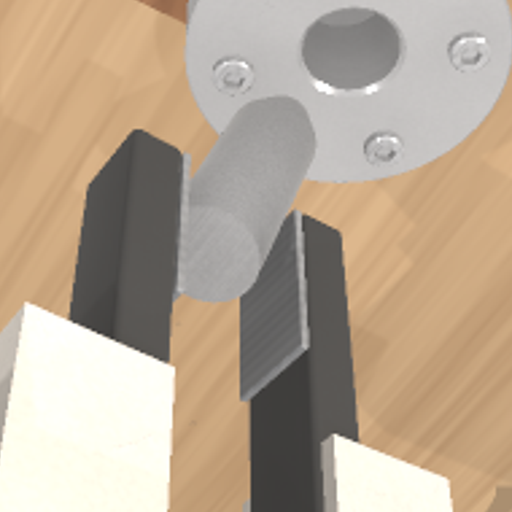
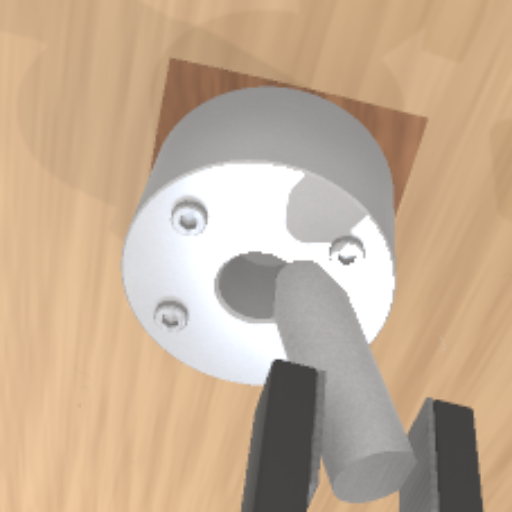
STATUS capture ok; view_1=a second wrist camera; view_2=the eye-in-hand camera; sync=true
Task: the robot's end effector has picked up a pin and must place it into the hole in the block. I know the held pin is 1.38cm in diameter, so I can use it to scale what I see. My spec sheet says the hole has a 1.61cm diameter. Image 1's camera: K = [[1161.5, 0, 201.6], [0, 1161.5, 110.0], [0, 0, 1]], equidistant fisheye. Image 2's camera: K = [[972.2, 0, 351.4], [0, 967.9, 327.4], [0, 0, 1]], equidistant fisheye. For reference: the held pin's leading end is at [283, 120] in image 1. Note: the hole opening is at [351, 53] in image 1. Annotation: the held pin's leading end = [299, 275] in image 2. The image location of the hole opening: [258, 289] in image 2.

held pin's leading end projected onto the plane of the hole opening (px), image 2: [302, 248]
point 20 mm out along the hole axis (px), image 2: [247, 354]
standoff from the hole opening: 9 mm
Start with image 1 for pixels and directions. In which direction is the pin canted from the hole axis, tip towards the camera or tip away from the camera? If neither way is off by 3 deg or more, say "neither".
away
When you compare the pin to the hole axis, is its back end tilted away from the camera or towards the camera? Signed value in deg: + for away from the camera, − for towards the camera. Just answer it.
-17
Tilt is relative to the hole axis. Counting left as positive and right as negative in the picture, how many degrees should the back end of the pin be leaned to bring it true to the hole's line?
-12°
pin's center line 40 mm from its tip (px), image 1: [216, 237]
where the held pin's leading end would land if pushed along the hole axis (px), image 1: [281, 86]
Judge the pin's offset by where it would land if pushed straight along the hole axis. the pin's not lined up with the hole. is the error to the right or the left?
to the left
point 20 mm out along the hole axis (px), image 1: [362, 131]
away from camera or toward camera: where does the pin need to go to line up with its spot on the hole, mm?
toward camera, 5 mm
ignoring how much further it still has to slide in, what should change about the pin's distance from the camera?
make it closer
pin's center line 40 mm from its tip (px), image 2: [365, 452]
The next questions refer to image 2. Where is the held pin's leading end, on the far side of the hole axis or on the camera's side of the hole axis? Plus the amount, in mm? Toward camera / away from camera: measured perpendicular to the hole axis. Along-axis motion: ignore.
camera's side, 11 mm
